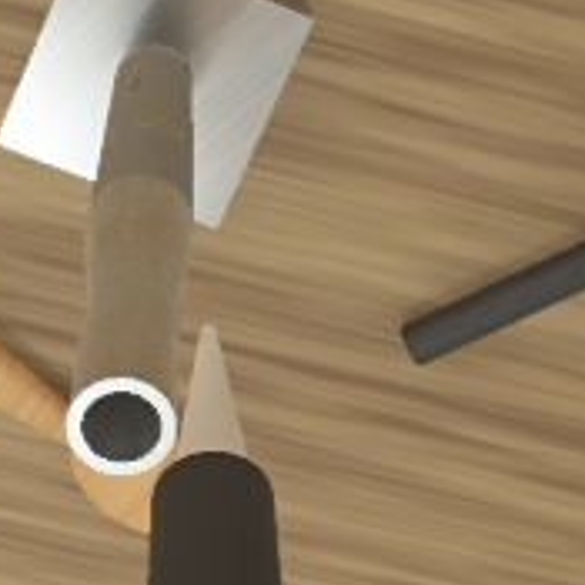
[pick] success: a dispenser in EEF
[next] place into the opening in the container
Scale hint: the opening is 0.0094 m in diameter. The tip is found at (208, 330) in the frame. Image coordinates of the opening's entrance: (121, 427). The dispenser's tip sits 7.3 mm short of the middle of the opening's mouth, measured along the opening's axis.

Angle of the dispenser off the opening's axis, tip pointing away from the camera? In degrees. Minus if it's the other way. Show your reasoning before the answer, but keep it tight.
If it were straight, the dispenser would be seen about 27° from end-on
It's seen about 32° from end-on
Its tail end leans 32 - 27 = 5° away from the camera, so its tip points towards the camera
So: -5
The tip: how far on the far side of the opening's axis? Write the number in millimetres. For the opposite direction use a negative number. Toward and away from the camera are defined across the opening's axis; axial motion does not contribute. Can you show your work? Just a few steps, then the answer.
Tip at (208, 330), opening at (121, 427)
Gap along the axis ≈ 7.3 mm
Pushed straight in, it lands at (207, 300)
Its miss has a component of 129.6 px towards the camera
Scale that way ≈ 7.96 px/mm
Offset = 129.6 / 7.96 = 16.3 mm
So: -16.3
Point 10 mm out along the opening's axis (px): (116, 476)
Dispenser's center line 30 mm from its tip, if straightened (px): (212, 492)
